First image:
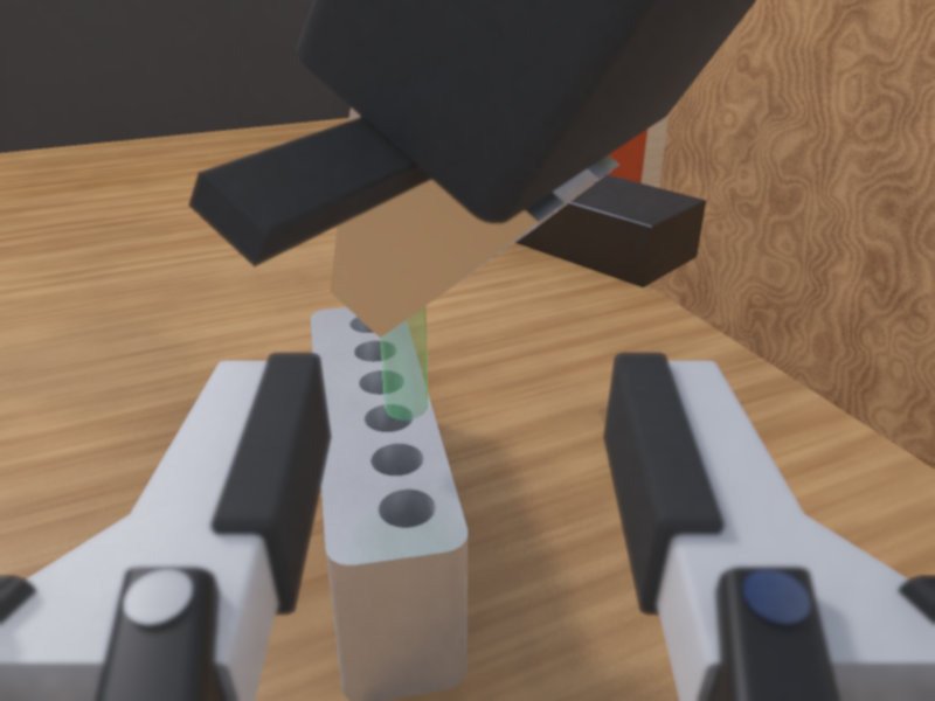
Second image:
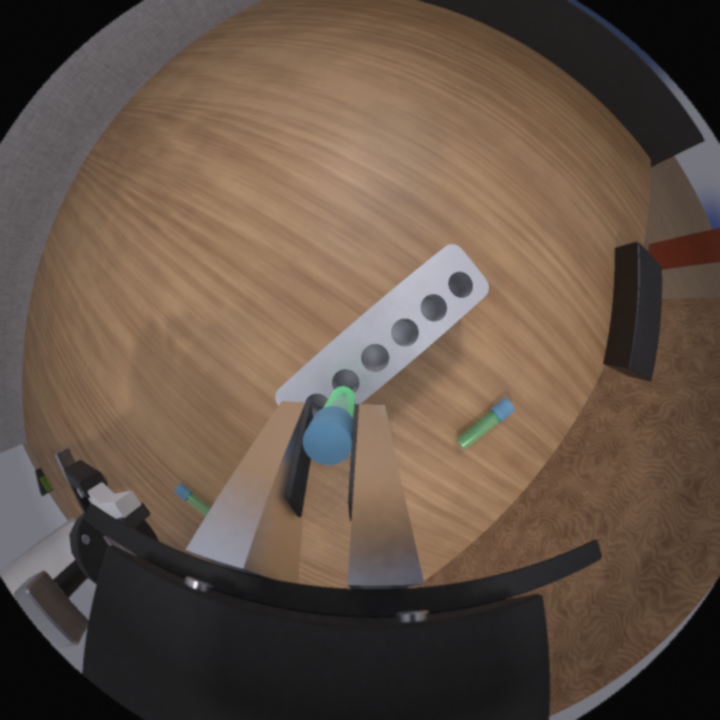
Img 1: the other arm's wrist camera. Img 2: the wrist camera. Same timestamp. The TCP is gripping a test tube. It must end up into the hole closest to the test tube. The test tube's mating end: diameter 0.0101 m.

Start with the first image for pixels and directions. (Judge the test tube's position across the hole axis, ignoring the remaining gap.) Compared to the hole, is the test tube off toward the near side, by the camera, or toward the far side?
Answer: Toward the near side, 1.5 mm.
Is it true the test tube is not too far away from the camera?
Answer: Yes
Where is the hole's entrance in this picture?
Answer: [397, 459]
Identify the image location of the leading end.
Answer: [406, 408]
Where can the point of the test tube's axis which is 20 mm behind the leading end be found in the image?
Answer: [403, 333]
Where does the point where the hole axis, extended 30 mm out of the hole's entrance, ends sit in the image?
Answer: [392, 353]
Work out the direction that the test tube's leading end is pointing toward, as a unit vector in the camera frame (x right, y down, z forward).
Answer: [-0.01, 0.86, 0.50]
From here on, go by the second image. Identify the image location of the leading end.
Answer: [343, 398]
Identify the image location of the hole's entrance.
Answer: [345, 382]
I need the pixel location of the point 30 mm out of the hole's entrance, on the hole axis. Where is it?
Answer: [338, 399]
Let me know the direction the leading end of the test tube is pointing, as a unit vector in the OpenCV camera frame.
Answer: [0.03, -0.11, 0.99]
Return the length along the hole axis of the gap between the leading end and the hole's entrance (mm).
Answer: 15.9 mm
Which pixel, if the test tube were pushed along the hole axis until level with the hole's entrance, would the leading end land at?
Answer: [346, 389]
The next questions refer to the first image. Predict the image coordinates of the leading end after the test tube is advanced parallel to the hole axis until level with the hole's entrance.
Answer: [408, 462]
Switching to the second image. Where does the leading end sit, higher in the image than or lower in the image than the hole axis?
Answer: Lower
